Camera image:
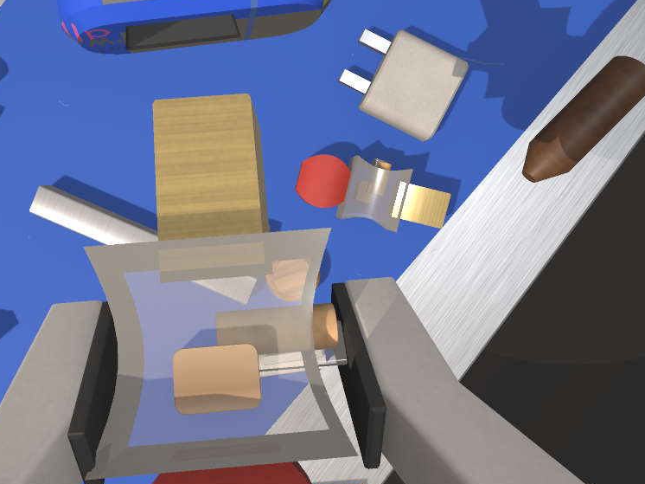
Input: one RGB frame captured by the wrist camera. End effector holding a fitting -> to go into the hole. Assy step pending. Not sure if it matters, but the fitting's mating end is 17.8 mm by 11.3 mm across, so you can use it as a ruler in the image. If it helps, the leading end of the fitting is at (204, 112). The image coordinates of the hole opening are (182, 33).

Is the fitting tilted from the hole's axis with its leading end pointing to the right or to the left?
right

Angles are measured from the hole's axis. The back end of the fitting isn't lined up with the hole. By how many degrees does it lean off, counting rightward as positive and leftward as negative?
-4.1°

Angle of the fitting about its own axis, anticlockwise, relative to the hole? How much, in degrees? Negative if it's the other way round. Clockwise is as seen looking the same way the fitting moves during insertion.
2.2

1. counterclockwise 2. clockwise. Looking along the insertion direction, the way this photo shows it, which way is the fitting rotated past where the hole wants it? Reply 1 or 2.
1

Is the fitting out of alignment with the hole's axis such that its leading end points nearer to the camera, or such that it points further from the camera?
further

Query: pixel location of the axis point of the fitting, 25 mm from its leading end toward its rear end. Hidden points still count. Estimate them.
(214, 268)

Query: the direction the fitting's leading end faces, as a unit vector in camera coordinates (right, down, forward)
[-0.08, -0.97, 0.24]

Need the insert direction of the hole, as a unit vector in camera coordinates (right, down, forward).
[-0.13, -0.99, -0.06]

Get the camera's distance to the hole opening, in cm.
9.0 cm

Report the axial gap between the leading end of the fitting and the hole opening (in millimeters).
12.4 mm

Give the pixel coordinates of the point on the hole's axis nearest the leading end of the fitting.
(193, 112)

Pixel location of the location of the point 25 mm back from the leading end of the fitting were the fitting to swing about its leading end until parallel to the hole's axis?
(226, 267)

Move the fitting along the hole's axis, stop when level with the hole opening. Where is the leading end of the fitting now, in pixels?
(193, 32)
